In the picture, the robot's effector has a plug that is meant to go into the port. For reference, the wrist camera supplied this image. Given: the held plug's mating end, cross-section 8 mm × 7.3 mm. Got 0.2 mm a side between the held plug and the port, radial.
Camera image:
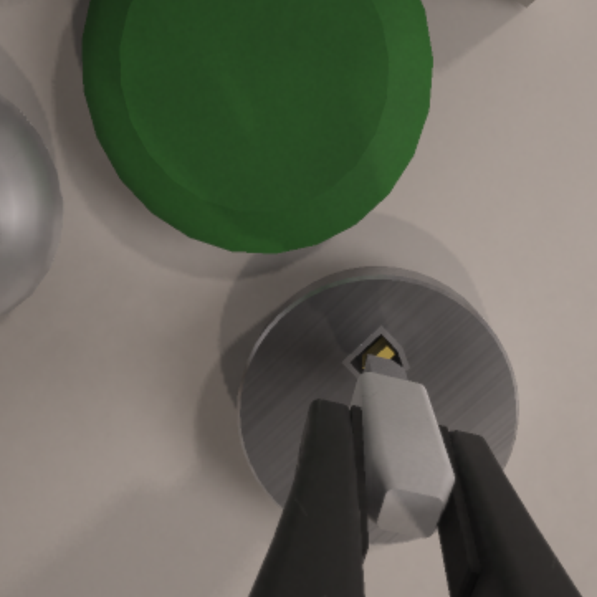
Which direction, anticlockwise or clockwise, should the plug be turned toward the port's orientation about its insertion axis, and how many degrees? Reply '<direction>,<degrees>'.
clockwise,32.1

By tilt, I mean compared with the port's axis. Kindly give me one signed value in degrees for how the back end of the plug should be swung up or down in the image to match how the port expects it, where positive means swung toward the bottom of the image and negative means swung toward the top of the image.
-6.7°

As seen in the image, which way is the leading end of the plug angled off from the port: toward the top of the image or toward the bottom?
top

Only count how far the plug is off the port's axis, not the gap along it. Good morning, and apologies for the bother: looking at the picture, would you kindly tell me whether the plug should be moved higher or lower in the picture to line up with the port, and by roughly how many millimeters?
Higher, by 1.2 mm

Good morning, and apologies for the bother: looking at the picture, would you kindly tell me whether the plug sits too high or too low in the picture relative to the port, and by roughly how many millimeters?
Too low, by 1.2 mm

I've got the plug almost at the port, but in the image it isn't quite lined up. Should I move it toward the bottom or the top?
top

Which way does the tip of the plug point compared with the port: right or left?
Left

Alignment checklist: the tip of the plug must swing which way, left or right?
right
